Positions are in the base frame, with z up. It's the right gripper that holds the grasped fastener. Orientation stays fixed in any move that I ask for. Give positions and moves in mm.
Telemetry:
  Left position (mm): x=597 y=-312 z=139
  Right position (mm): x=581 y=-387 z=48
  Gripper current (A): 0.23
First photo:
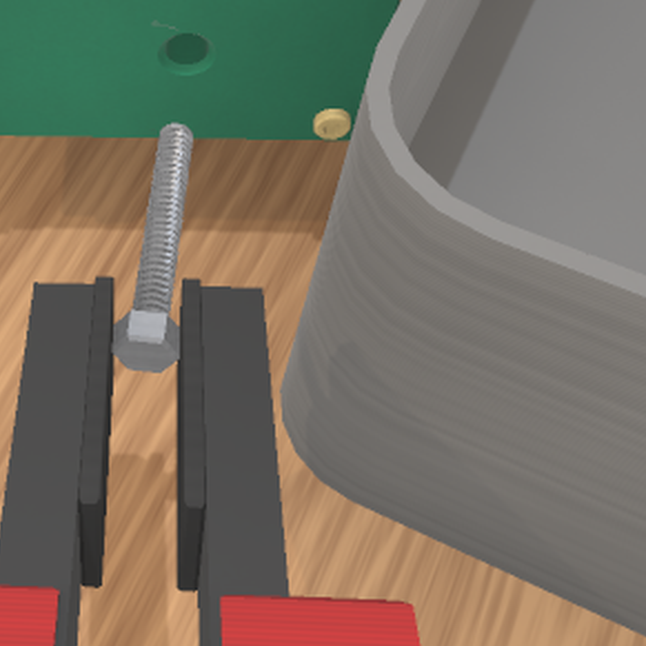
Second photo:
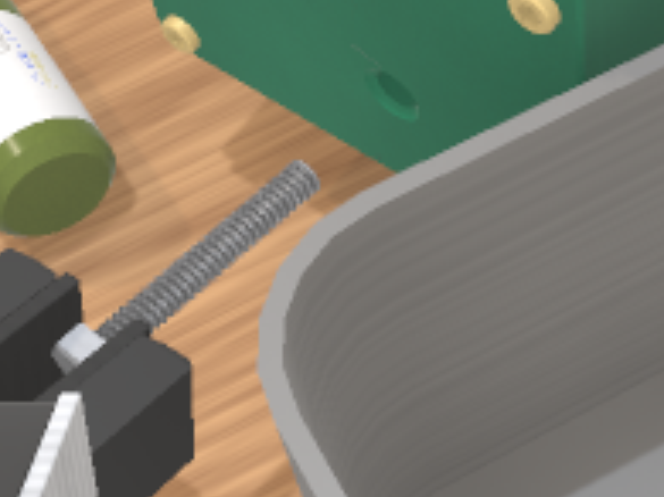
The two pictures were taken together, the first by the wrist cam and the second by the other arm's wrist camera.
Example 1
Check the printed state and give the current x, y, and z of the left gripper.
x=597 y=-312 z=139
